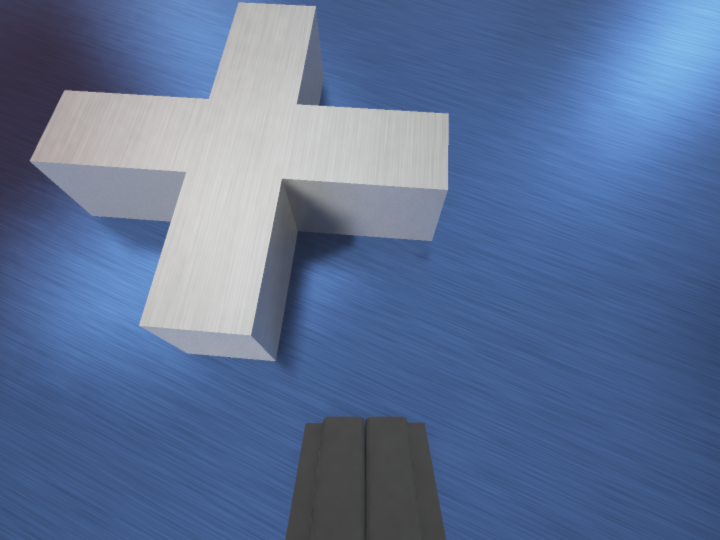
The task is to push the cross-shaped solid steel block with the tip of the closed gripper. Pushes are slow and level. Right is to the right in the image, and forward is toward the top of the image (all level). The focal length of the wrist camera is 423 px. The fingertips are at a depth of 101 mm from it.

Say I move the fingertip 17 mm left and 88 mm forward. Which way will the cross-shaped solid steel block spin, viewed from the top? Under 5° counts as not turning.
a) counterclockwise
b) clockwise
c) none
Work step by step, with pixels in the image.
The push goes from (365, 436) to (311, 144).
In the image, it goes mostly up.
The center of mass is at (255, 168). Projected to the push's height, it's at (262, 186).
The push's line passes right of the center of mass.
Pushing up, right of the center of mass, turns it counterclockwise.
Answer: a
